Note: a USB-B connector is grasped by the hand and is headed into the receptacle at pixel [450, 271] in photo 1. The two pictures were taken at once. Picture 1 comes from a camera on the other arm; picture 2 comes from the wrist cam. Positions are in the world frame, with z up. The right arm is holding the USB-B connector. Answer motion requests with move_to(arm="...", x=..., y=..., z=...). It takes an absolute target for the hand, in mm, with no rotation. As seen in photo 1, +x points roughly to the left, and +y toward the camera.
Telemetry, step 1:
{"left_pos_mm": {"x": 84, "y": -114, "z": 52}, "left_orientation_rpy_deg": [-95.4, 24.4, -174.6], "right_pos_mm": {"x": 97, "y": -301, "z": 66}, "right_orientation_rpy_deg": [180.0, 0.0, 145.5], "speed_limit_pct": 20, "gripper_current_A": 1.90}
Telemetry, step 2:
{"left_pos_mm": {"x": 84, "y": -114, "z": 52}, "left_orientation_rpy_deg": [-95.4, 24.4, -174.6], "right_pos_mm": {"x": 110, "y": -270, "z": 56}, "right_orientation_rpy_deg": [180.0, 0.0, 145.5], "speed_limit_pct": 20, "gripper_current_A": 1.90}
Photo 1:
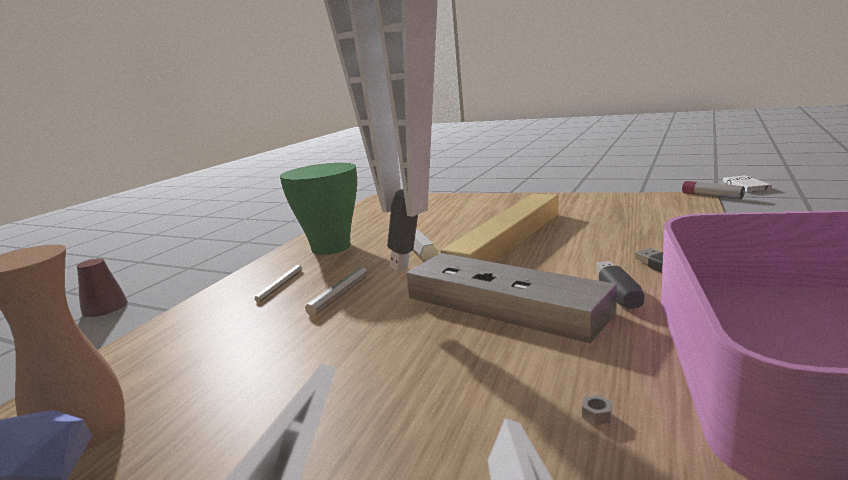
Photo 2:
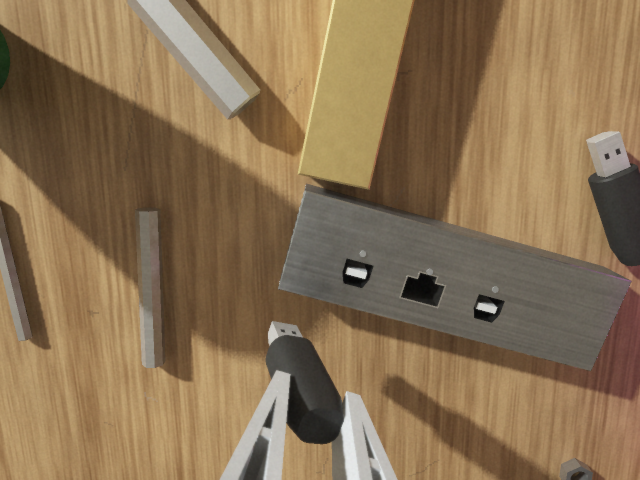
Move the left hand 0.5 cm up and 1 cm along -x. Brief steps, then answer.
Now at {"x": 84, "y": -114, "z": 52}
Move by {"x": -10, "y": 0, "z": 5}
x: 84 - 10 = 74
y: -114 + 0 = -114
z: 52 + 5 = 57
=> move_to(arm="left", x=74, y=-114, z=57)
